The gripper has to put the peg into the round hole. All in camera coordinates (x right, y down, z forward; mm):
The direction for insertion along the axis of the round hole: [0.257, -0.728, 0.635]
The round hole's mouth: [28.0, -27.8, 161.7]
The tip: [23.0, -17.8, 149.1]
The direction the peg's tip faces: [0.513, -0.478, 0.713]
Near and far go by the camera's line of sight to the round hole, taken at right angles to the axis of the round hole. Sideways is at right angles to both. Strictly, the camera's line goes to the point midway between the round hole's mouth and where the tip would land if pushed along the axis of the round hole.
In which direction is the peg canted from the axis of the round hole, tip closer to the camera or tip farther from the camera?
farther
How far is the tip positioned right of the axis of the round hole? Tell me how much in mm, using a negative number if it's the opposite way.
-1.0
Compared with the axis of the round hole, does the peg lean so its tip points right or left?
right
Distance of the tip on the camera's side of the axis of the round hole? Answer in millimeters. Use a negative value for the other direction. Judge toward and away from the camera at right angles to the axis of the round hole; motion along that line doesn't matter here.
2.9
